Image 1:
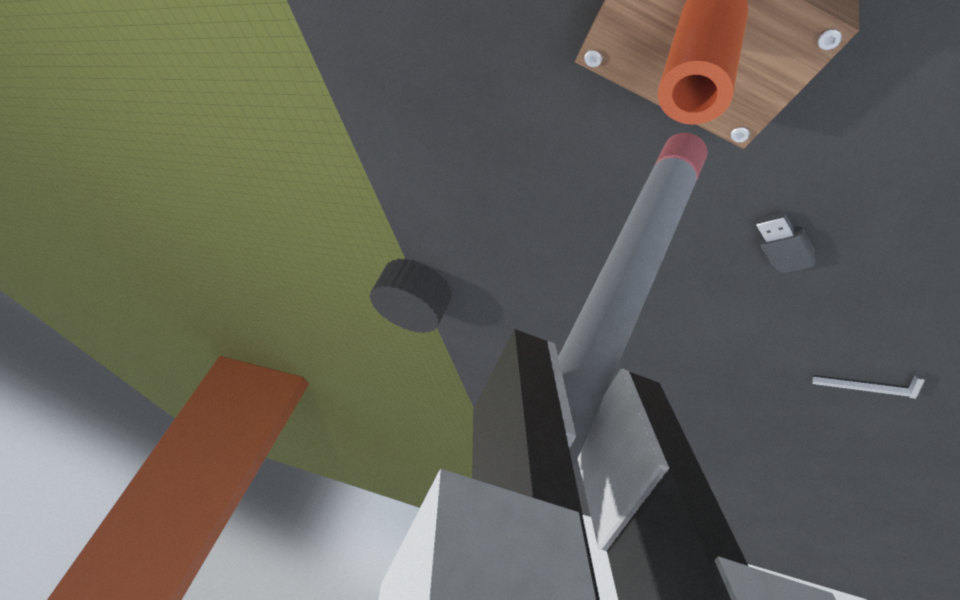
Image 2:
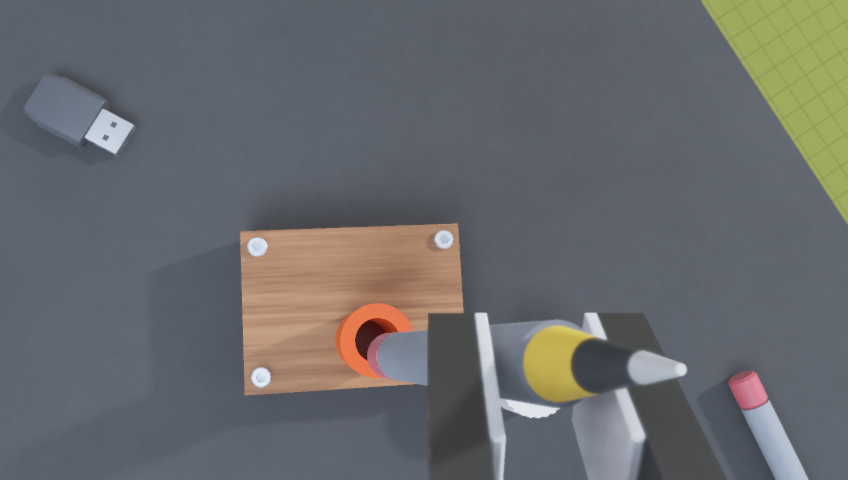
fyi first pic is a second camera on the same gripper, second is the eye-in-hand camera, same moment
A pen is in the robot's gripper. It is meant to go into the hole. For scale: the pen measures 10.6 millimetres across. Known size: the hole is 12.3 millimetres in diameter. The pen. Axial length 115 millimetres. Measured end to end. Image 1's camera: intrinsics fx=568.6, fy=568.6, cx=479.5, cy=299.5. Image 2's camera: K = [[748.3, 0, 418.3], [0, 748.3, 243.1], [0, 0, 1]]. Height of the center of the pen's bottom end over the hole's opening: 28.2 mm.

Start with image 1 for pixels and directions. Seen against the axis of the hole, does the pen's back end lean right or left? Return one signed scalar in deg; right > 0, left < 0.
-7.0

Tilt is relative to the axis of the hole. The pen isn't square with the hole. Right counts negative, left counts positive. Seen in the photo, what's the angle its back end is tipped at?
7.0°

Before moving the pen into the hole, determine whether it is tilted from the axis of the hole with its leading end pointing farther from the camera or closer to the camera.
Farther

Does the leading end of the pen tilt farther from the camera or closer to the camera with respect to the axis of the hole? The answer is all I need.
Farther

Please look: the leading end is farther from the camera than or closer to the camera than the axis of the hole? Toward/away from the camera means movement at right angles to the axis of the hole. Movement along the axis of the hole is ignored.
Closer

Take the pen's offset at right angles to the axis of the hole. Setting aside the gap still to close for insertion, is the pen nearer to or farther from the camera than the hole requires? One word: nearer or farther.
nearer
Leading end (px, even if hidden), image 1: [686, 148]
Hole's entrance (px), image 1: [694, 94]
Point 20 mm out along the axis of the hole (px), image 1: [683, 138]
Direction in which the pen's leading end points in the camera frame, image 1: [0.46, -0.72, 0.53]
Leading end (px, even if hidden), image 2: [388, 355]
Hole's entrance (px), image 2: [377, 340]
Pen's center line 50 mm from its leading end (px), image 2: [454, 358]
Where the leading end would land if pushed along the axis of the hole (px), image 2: [378, 353]
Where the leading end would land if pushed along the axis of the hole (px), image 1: [701, 84]
